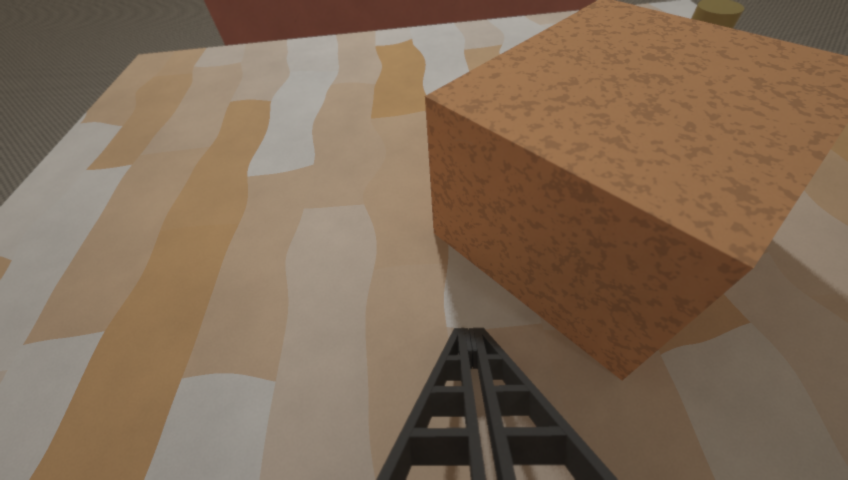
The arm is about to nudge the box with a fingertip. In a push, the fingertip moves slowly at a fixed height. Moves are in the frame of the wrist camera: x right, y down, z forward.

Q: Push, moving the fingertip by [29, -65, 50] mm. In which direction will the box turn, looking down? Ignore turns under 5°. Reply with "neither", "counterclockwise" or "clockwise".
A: clockwise
